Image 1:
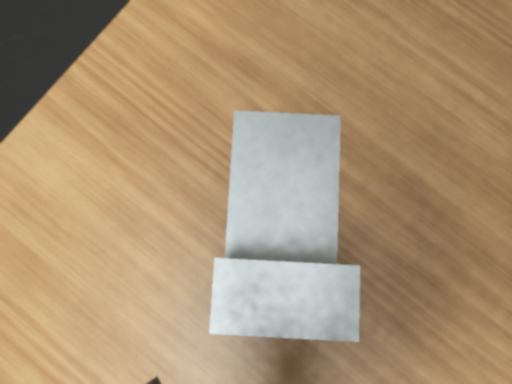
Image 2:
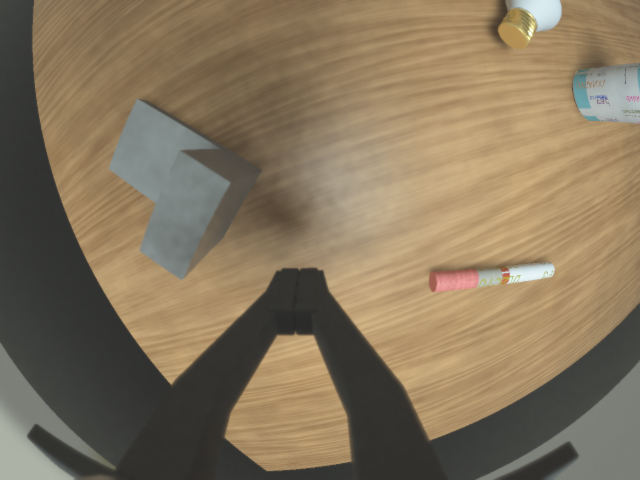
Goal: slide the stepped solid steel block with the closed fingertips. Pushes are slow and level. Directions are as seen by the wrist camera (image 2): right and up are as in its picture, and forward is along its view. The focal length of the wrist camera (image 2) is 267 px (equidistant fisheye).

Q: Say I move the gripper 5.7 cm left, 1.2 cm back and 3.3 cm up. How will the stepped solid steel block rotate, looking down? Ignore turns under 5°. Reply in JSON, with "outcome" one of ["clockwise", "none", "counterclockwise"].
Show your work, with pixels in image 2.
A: The push goes from (300, 278) to (186, 213).
In image 2, it goes mostly left.
The center of mass is at (187, 185). Projected to the push's height, it's at (157, 195).
The push's line passes through the center of mass.
Pushing left, through the center of mass, slides it with almost no turn.
Answer: {"outcome": "none"}

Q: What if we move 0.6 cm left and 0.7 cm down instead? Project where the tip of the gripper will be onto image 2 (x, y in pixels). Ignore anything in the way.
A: (289, 292)

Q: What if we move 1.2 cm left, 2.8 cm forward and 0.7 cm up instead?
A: (284, 261)

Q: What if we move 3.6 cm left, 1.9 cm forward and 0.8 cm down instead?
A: (242, 285)
